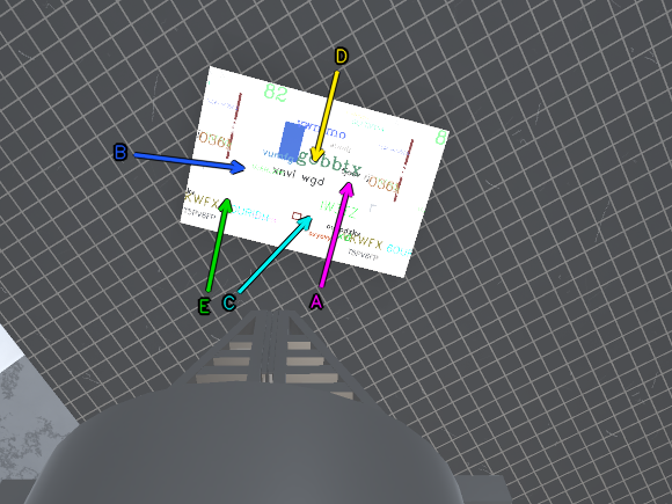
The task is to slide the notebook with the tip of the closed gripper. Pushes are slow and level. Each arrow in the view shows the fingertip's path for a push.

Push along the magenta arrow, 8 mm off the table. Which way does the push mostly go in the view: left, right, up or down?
up

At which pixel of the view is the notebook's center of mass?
(312, 177)

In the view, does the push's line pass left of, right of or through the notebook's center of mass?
Right of it

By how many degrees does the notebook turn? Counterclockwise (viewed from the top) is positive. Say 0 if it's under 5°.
24
